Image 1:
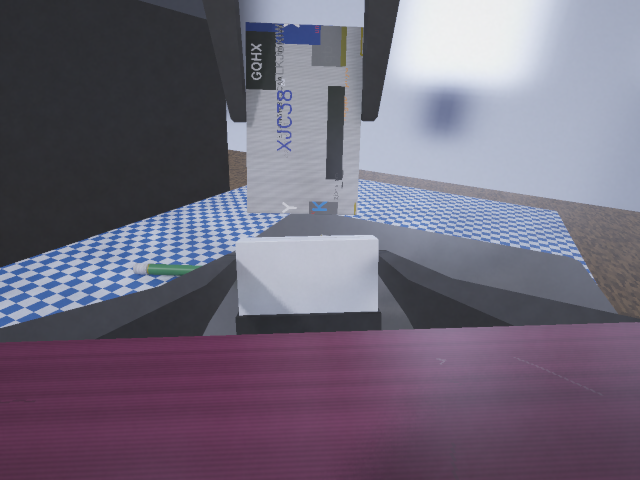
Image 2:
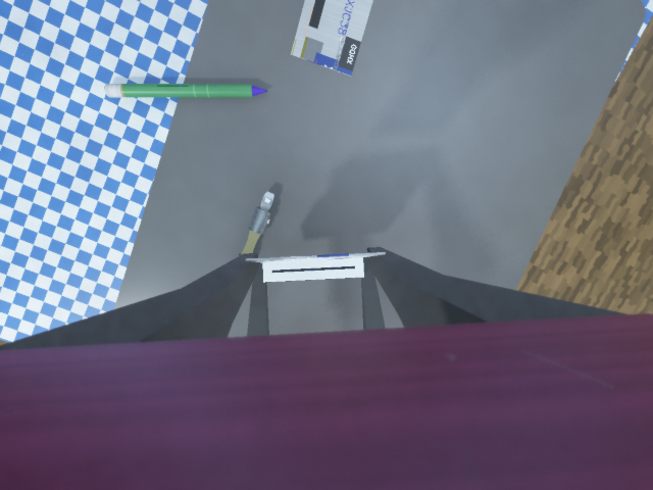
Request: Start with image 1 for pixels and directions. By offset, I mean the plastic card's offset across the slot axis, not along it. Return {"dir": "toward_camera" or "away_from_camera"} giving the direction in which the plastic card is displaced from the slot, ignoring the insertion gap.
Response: {"dir": "away_from_camera"}
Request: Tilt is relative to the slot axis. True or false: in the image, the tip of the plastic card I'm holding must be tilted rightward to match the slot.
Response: True
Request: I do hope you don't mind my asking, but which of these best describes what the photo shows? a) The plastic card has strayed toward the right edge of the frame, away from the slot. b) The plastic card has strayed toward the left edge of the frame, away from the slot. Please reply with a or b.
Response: b
